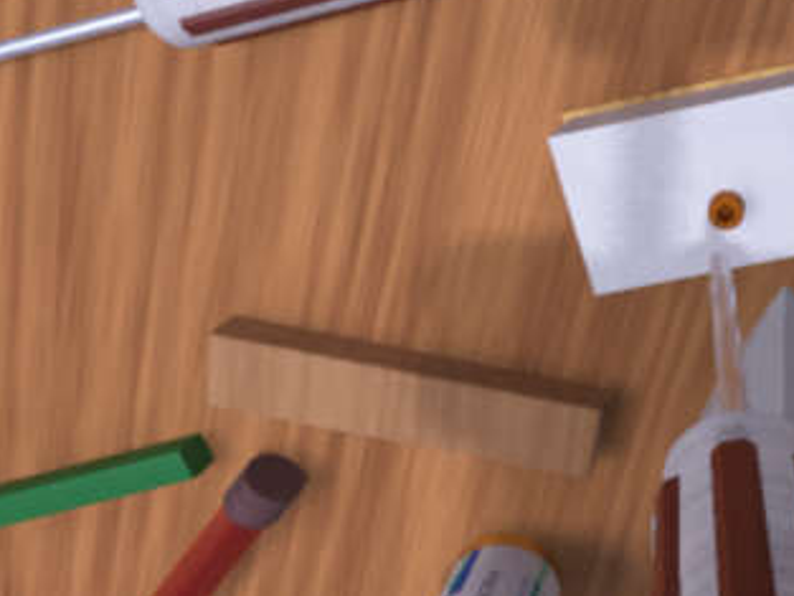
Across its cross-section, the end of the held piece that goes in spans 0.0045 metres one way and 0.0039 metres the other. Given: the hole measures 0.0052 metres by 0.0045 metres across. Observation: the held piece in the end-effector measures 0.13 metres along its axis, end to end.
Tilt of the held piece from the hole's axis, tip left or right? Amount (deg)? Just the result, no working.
left, 8°
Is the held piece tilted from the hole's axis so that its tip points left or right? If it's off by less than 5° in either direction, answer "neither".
left
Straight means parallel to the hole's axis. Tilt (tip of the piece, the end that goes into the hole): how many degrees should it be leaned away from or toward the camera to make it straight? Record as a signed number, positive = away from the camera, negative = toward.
6°
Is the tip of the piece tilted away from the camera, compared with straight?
No
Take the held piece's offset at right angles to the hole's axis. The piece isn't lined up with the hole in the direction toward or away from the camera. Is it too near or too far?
Too near
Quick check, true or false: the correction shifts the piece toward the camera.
False
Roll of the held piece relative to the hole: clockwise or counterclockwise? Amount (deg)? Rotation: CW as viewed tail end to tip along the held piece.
Unclear from this view: somewhere between 25° clockwise and 9° counterclockwise. I'd look again from closer, or from another side.
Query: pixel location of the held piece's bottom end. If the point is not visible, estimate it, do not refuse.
(719, 259)
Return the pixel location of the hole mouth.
(725, 213)
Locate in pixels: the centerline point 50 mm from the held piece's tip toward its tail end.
(735, 417)
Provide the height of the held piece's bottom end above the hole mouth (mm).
33.3 mm
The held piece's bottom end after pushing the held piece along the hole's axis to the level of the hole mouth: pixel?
(729, 208)
